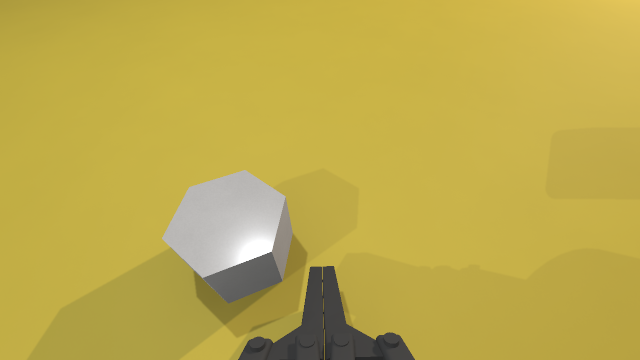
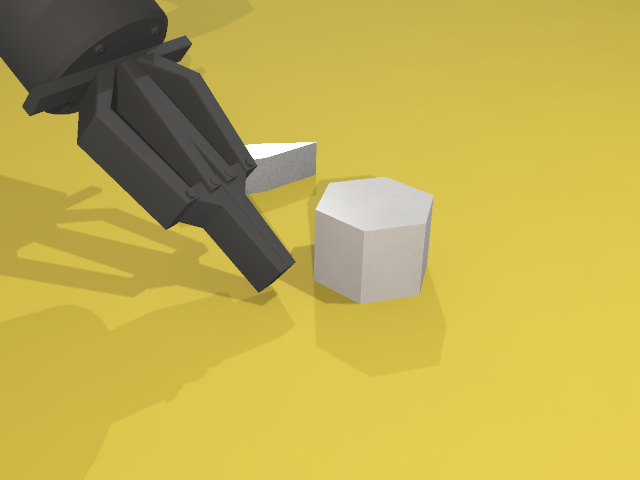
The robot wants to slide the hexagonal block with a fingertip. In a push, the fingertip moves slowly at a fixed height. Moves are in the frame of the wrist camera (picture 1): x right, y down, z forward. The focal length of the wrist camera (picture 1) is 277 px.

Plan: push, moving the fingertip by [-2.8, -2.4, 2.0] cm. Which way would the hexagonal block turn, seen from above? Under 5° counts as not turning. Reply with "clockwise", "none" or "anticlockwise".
anticlockwise

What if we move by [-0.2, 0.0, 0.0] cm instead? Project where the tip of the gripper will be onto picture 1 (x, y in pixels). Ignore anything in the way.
[318, 284]
